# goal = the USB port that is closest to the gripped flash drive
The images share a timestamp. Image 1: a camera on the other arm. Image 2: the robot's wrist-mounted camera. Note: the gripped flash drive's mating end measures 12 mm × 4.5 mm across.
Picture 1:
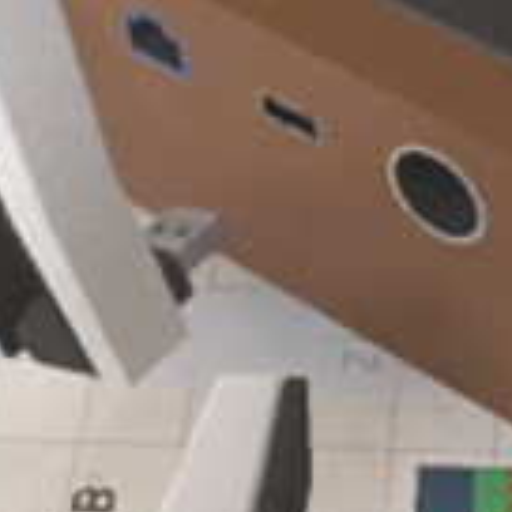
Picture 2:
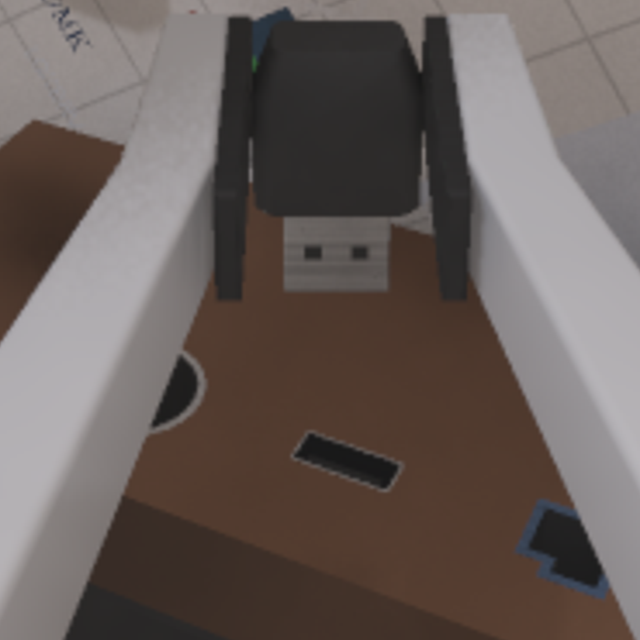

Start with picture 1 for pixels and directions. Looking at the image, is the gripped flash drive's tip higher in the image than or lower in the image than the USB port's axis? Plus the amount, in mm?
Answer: 3.3 mm lower
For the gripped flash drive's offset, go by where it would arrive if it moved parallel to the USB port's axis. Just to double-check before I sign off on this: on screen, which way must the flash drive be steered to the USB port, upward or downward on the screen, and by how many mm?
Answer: Upward, 3.3 mm
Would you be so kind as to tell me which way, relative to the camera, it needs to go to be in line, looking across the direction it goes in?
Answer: Away from the camera
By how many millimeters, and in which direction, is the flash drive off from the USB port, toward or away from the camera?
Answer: 0.9 mm toward the camera
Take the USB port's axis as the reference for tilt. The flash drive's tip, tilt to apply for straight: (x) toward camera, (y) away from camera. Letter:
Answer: x
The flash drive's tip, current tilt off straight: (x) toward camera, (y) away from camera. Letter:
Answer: y
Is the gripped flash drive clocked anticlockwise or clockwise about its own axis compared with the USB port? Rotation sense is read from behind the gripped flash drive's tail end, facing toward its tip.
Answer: Anticlockwise
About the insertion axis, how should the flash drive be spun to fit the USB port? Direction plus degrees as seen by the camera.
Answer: CW 25°
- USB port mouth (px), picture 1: (289, 116)
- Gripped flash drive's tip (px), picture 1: (201, 220)
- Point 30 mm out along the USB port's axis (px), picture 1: (162, 226)
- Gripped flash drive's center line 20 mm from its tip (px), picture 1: (112, 298)
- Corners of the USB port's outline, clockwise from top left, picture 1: (259, 90), (317, 121), (319, 142), (262, 112)
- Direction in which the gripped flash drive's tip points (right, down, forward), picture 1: [0.57, -0.59, 0.57]
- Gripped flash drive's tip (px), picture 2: (336, 280)
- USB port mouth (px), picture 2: (347, 461)
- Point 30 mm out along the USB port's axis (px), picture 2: (358, 256)
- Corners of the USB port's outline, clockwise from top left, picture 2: (309, 432), (401, 465), (386, 490), (292, 457)
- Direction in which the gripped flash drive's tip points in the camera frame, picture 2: [0.00, 0.90, 0.43]
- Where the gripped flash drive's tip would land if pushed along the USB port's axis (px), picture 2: (327, 446)
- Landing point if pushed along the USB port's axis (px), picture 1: (305, 130)
